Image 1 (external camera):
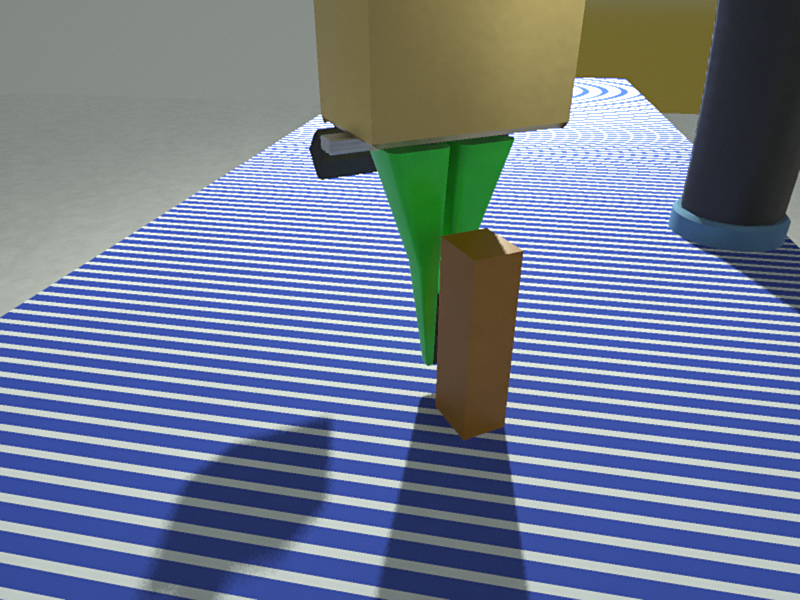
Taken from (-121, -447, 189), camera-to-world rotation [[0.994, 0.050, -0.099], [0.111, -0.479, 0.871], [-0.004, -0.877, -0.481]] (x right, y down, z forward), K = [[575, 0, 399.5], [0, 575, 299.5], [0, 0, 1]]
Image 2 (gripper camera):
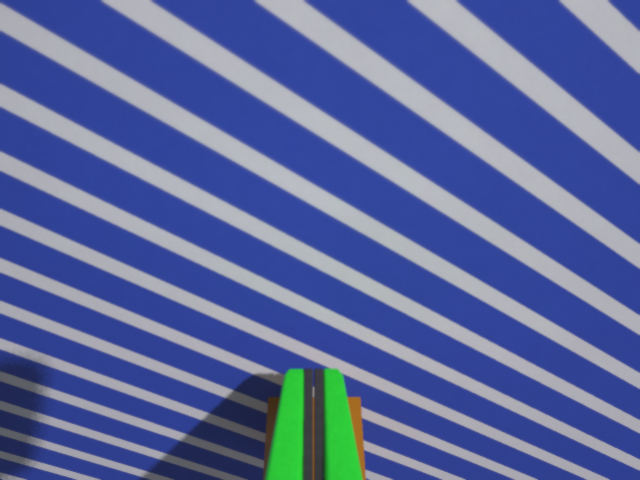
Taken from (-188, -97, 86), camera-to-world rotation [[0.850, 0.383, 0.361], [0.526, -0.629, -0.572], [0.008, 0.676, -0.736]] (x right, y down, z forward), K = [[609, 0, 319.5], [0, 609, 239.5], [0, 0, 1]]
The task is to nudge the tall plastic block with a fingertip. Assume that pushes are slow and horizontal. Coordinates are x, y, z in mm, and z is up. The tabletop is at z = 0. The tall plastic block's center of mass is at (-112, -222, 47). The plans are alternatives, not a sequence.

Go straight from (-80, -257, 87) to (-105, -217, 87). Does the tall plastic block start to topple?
Yes.

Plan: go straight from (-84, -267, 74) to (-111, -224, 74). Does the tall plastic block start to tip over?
Yes
